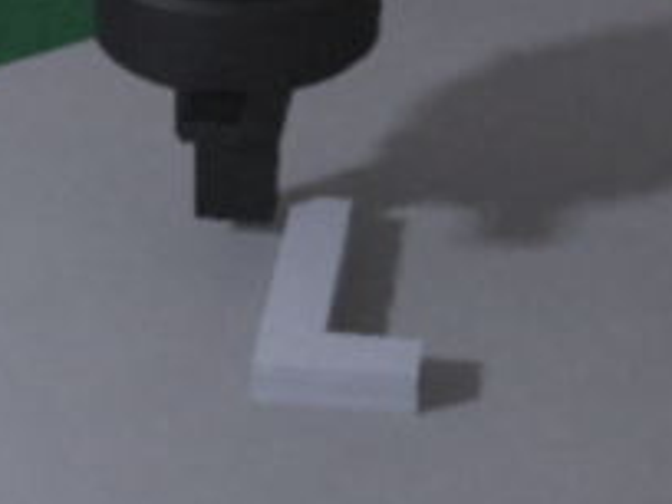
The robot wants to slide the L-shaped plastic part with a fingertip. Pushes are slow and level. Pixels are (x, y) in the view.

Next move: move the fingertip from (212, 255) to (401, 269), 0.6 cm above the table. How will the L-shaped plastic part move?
It slides, and turns clockwise by about 45° (seen from above).
